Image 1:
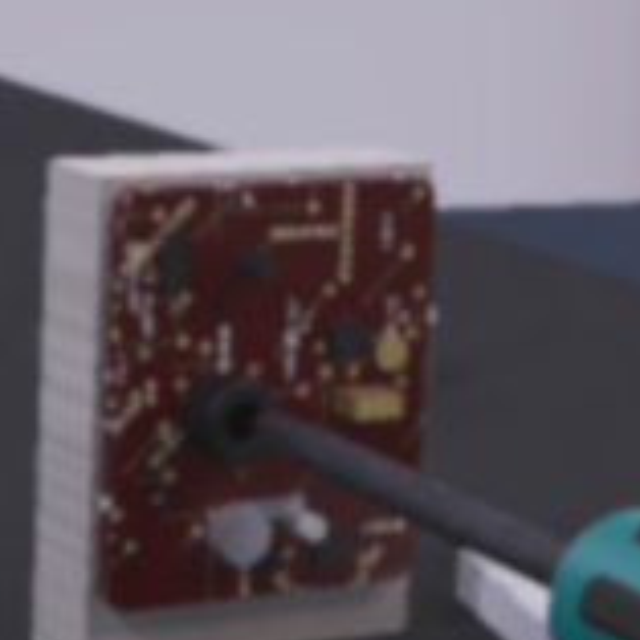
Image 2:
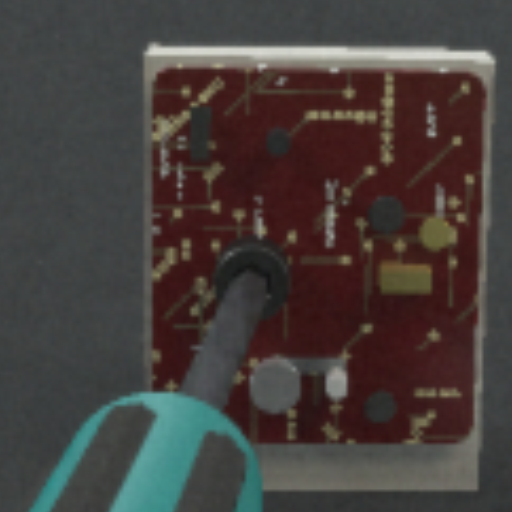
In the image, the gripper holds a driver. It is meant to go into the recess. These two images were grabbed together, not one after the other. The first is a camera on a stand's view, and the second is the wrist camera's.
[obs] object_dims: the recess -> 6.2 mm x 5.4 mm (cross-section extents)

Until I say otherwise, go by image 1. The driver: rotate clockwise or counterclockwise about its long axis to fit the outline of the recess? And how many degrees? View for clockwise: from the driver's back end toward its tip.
4° clockwise

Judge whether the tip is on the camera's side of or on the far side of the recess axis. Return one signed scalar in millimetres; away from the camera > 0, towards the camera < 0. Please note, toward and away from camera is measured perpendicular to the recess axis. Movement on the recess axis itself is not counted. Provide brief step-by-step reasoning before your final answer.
Image 1: tip at (270, 428), recess at (245, 423)
Image 2: tip at (249, 289), recess at (251, 284)
Let g be the gap along the axis, d the offset away from image 1's camera, and s the offset downward in image 1
s ≈ -0.7 mm
In image 1 it looks 3.2 mm out along the axis: 0.56 g + 0.83 d = 3.2
In image 2 it looks -0.2 mm across the axis (right is positive): 0.95 d - 0.32 s = -0.2
Solving: g = 6.4 mm, d = -0.4 mm
Answer: -0.4

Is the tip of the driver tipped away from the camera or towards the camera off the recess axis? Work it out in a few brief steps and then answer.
Tip at (270, 428)
50 mm back along its center line: (463, 521)
If it were straight, that would be at (494, 517)
The difference has a component of 25.8 px towards the camera
At about 6.62 px/mm, that's 25.8 / 6.62 = 3.9 mm
Its back end leans asin(3.9 / 50) = 4° that way, so its tip points away from the camera
Answer: away

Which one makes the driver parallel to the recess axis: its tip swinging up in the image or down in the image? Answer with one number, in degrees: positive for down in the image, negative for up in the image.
2
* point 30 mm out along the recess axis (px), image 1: (371, 474)
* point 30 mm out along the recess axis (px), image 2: (247, 337)
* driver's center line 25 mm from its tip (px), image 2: (229, 334)
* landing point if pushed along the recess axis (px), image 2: (250, 279)
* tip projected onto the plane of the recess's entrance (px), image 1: (244, 417)
